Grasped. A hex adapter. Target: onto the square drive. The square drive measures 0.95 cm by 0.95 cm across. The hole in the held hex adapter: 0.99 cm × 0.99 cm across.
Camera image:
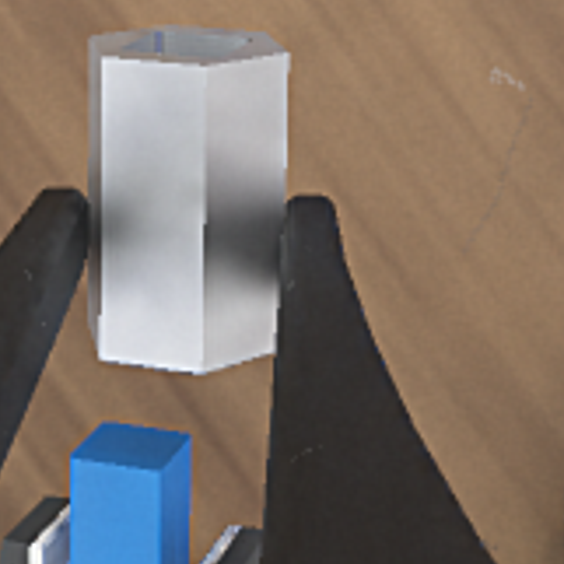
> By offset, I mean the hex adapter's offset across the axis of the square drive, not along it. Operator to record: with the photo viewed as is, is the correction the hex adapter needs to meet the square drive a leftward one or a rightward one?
Leftward

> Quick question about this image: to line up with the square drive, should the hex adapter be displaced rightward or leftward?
It should be displaced leftward.

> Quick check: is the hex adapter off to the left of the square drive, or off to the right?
It's off to the right.

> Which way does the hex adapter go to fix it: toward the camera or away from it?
Away from the camera, 5.0 mm.

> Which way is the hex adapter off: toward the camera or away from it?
Toward the camera, 5.0 mm.
